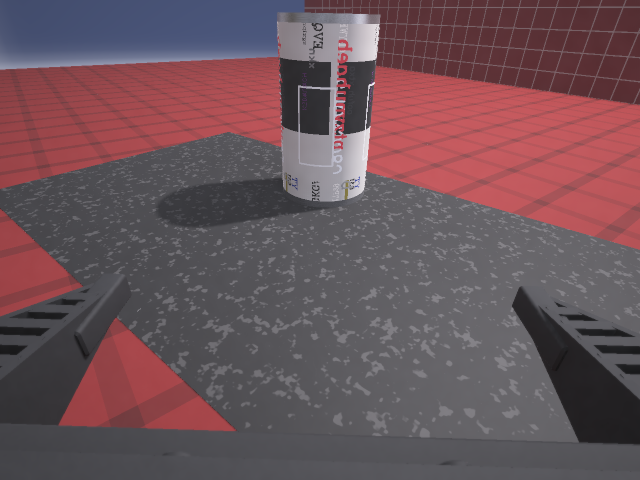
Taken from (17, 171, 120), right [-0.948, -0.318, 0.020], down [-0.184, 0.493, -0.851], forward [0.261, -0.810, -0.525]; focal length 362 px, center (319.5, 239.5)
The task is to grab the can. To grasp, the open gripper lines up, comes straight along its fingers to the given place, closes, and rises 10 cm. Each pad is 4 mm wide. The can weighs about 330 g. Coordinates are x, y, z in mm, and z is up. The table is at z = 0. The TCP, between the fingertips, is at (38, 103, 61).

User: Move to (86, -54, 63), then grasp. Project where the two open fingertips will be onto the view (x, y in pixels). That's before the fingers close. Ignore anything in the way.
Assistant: (250, 120) and (404, 124)

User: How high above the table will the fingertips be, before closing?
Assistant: 63 mm

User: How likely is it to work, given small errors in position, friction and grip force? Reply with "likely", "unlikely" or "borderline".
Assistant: unlikely

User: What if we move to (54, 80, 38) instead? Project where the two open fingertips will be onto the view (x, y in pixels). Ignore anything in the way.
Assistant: (158, 286) and (437, 294)

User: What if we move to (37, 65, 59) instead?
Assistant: (218, 223) and (504, 231)

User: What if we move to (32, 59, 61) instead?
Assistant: (238, 214) and (520, 222)

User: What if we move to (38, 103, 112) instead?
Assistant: (58, 64) and (600, 77)

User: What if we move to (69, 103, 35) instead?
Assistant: (71, 328) and (381, 337)
